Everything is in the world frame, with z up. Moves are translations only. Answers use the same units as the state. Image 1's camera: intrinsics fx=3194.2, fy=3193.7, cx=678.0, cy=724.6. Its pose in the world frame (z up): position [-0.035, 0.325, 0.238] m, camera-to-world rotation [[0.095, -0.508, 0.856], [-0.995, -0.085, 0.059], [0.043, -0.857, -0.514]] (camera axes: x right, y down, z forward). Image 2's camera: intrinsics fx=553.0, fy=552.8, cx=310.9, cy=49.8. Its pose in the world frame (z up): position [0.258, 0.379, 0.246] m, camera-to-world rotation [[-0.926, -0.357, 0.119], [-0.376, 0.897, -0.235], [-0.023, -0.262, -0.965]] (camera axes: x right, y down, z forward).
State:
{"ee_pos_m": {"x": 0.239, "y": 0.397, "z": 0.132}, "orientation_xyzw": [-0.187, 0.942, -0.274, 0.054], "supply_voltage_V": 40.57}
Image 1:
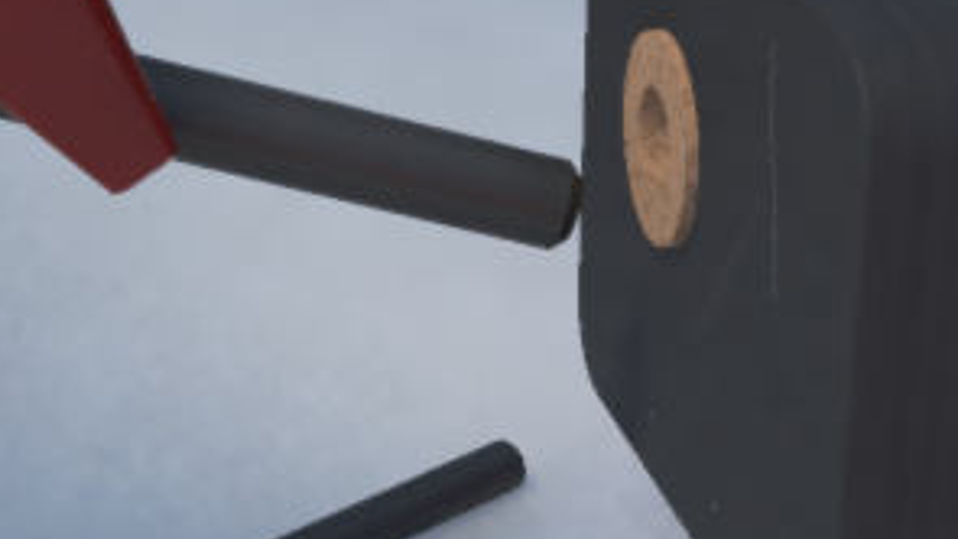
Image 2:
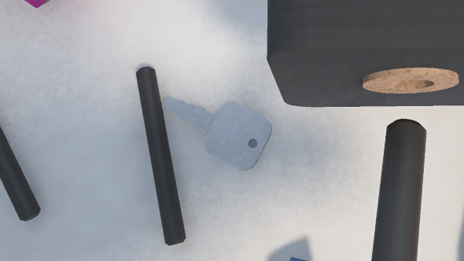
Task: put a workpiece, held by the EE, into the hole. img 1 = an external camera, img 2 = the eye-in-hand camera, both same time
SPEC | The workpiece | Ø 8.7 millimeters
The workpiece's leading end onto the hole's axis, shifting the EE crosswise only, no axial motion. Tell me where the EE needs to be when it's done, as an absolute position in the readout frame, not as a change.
{"x": 0.239, "y": 0.397, "z": 0.138}
